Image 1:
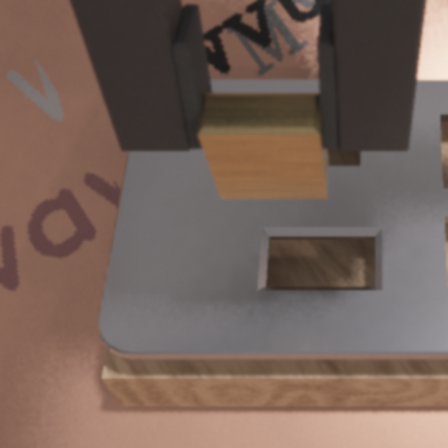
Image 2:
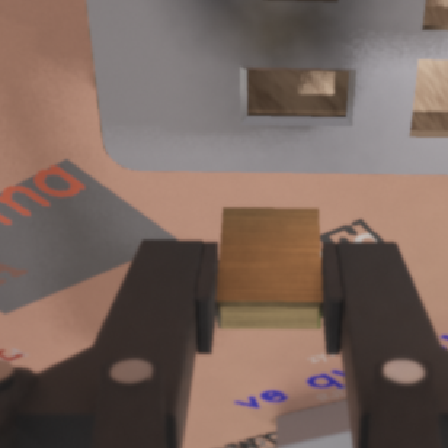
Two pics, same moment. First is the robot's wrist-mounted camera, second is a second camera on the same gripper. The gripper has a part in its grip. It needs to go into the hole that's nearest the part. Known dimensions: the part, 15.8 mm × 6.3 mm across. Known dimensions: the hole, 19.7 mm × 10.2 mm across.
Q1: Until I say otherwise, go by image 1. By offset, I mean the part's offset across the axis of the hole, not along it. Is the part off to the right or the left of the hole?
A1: It's off to the left.

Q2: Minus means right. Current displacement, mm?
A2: 5.6 mm

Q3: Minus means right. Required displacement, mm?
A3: -5.6 mm

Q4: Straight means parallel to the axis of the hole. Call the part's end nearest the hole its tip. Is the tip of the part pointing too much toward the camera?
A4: No

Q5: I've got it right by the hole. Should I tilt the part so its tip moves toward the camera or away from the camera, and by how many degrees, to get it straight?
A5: Tip toward the camera, 6°

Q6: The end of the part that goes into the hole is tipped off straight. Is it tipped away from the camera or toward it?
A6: away

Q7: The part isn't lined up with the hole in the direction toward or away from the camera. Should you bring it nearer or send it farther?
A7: Farther

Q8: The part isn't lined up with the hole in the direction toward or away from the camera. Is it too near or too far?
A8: Too near
